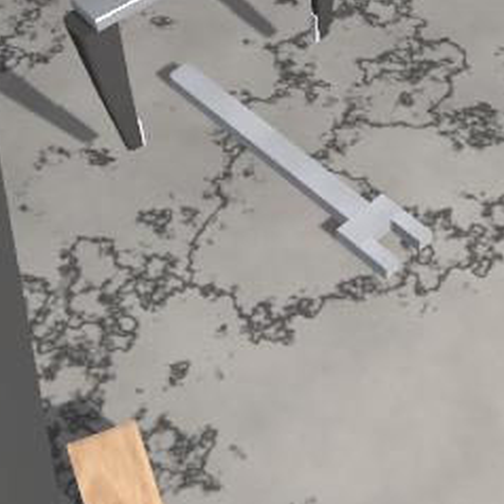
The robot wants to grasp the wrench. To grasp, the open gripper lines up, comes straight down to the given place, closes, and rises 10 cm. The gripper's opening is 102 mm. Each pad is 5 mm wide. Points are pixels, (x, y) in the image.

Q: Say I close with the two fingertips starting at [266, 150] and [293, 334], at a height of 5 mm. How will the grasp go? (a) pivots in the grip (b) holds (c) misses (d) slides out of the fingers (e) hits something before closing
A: e
